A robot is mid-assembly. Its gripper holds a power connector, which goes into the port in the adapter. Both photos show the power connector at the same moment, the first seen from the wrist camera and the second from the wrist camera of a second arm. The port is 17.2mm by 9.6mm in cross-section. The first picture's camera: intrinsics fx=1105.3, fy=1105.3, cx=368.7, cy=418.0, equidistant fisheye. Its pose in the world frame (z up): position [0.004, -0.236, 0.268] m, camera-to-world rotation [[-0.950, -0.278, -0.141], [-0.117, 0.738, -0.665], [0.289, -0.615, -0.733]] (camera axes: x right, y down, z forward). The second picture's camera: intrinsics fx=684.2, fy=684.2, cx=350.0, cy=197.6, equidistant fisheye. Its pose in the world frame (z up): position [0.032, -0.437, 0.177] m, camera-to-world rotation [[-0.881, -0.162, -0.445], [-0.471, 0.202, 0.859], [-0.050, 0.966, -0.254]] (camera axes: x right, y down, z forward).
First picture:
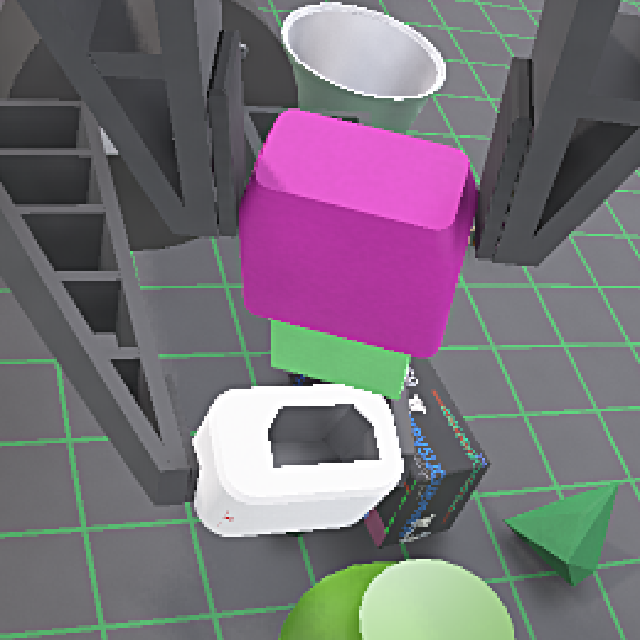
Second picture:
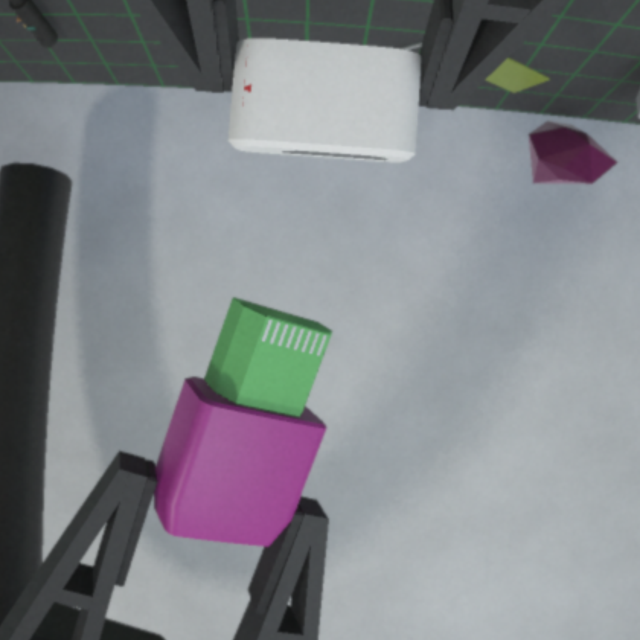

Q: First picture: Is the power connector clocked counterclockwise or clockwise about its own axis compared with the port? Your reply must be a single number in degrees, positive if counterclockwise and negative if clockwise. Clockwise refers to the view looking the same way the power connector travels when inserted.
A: -26.6
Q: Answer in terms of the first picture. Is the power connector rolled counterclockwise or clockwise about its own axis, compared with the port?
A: clockwise
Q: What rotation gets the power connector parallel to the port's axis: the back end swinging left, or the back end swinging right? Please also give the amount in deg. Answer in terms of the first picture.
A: 16.5 degrees right
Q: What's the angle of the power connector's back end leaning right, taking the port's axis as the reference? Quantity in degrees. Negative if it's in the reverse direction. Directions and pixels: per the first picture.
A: -16.5
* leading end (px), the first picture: (344, 353)
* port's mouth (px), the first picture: (322, 434)
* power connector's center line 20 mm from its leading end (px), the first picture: (352, 271)
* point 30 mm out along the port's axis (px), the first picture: (395, 344)
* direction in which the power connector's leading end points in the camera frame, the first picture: [-0.07, 0.41, 0.91]
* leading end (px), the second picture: (288, 316)
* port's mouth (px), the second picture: (335, 155)
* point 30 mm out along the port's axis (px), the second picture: (322, 339)
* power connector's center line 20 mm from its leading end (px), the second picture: (247, 428)
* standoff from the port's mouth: 27 mm
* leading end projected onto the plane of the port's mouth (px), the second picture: (299, 152)
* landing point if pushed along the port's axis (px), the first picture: (285, 432)
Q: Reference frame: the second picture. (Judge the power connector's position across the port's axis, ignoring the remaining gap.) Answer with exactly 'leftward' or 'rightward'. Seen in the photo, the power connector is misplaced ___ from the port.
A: leftward
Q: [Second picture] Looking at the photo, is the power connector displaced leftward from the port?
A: Yes
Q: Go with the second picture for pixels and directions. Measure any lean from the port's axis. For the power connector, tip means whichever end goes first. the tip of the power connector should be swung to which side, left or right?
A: left
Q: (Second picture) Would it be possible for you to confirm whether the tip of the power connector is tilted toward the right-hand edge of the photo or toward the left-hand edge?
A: It is tilted toward the right-hand edge.
